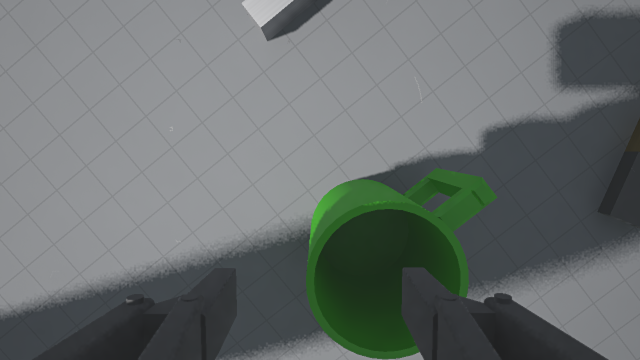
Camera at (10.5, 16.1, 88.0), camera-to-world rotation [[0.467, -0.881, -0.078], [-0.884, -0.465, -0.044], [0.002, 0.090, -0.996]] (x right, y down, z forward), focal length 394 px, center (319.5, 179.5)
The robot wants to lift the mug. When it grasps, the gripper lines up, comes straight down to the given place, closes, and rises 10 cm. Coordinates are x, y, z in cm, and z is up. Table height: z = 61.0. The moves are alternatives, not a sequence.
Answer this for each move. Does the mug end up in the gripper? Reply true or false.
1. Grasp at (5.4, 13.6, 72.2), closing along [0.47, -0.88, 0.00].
false
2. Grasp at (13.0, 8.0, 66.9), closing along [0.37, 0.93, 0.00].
true
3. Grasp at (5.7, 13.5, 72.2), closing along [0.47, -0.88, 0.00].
false
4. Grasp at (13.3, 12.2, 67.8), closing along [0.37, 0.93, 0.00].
false
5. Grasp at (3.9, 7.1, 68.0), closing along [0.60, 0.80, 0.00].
true
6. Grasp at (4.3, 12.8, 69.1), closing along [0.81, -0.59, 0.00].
true
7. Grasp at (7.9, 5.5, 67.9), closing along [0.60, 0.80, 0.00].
false
